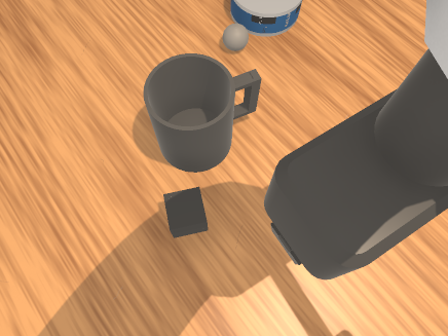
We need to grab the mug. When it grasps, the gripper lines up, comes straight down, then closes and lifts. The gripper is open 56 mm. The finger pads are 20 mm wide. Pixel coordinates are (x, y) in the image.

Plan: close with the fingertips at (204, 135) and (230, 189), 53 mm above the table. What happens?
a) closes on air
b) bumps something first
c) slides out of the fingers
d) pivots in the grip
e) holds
e
